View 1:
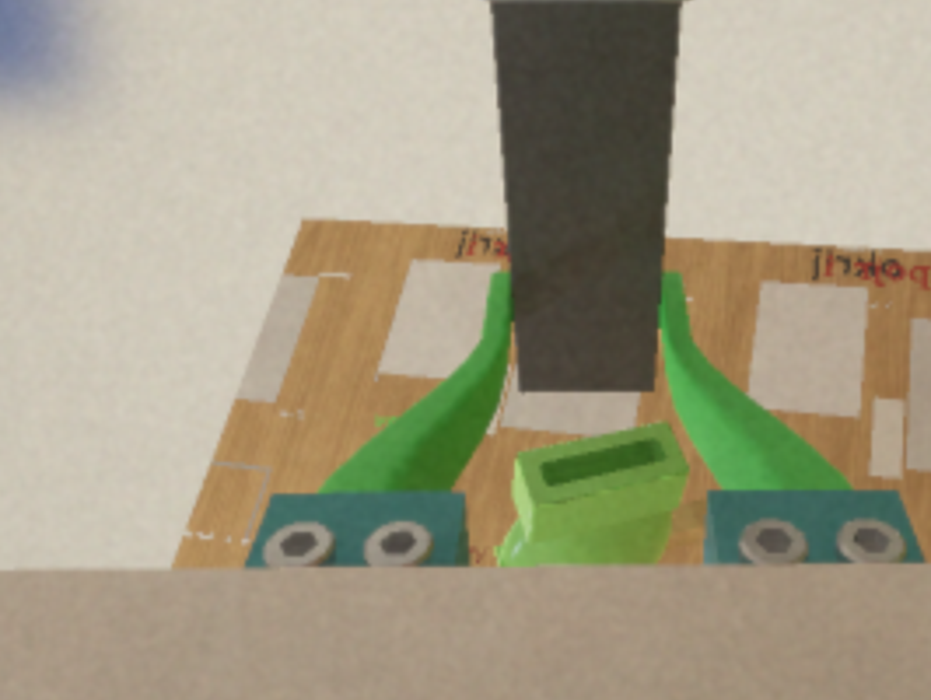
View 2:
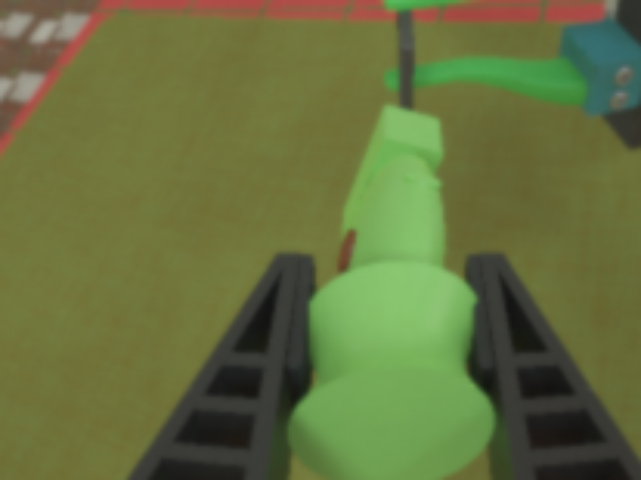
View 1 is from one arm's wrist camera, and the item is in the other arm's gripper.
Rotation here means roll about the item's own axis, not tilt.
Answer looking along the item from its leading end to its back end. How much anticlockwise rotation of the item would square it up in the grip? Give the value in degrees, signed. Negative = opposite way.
-18
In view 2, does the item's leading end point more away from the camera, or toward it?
Away
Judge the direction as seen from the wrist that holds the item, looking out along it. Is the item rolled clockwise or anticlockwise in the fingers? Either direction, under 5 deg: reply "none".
Clockwise
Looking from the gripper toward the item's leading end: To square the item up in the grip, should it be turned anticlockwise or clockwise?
Anticlockwise
